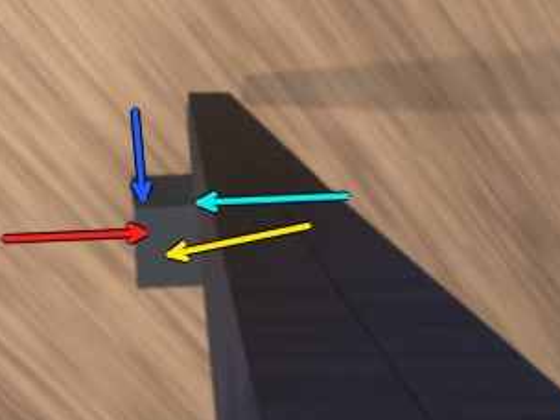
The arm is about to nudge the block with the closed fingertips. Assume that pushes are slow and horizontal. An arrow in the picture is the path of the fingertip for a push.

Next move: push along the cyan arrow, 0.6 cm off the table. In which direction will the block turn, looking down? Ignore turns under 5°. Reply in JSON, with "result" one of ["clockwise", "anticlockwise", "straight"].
{"result": "anticlockwise"}
